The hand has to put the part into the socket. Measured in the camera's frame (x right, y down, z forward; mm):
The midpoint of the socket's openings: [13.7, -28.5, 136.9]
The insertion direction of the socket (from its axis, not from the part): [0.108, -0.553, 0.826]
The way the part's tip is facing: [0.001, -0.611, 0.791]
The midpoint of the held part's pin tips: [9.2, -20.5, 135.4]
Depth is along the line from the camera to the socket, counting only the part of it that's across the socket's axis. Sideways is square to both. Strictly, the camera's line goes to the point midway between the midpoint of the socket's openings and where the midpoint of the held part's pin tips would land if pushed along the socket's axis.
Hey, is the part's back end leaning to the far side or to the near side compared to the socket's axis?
Far side
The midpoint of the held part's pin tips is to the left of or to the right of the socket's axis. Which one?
Left
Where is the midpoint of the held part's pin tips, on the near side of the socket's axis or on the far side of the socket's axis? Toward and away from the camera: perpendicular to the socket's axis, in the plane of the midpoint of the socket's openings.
Far side
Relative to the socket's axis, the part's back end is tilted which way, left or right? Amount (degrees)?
Right, 6°
